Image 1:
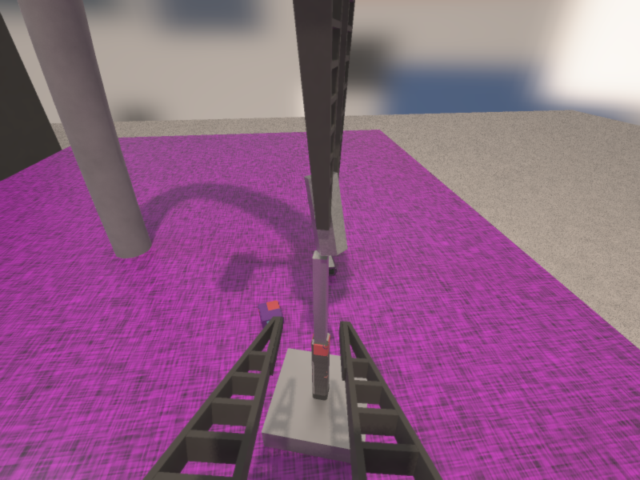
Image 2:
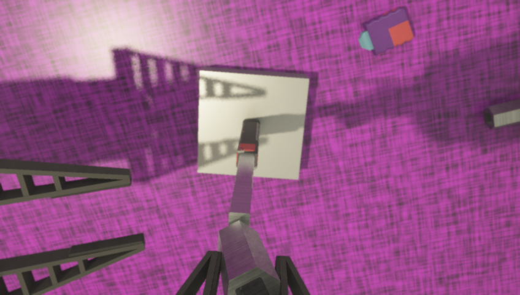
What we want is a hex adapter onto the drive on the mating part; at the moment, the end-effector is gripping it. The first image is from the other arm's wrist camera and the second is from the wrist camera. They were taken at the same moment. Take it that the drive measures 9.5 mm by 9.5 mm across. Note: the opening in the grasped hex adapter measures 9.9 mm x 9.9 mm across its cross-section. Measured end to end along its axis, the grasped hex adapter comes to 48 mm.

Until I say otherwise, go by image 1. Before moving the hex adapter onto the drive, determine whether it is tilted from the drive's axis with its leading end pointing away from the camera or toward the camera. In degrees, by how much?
11° toward

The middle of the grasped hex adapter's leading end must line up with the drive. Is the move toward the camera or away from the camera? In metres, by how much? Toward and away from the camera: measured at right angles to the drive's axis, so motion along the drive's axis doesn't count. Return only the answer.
0.001 m away

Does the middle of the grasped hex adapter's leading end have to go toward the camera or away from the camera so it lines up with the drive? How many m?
0.001 m away

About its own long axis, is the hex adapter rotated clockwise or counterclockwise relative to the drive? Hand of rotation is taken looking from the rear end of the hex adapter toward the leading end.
counterclockwise

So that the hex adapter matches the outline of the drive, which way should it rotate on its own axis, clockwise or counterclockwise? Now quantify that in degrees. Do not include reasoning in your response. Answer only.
28° clockwise

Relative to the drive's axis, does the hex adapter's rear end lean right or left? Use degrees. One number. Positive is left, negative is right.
9

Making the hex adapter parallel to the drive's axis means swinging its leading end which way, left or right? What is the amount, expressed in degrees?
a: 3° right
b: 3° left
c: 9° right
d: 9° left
d

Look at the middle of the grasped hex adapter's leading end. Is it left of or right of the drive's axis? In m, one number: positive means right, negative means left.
0.007

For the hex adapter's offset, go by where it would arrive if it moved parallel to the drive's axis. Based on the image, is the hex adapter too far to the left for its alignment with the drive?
No

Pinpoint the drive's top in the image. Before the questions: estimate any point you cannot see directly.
x=320, y=254

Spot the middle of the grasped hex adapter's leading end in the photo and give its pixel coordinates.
x=332, y=250

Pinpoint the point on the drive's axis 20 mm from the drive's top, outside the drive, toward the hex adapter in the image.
x=320, y=228

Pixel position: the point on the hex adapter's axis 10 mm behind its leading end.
x=329, y=235

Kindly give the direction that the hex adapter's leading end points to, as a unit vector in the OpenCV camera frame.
[0.15, 0.92, 0.35]

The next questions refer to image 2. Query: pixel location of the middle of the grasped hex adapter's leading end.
x=237, y=241

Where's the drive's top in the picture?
x=239, y=222

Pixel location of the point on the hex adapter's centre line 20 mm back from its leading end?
x=242, y=260

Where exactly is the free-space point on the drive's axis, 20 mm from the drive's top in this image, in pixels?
x=235, y=246

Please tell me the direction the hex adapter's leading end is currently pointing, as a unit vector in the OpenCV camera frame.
[-0.17, -0.15, 0.97]

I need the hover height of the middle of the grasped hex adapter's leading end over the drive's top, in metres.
0.005

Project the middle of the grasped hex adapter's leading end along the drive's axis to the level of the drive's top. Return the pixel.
x=237, y=236

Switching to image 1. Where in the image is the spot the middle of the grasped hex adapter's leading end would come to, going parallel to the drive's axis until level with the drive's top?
x=331, y=256

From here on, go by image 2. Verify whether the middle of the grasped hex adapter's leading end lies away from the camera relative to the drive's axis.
yes
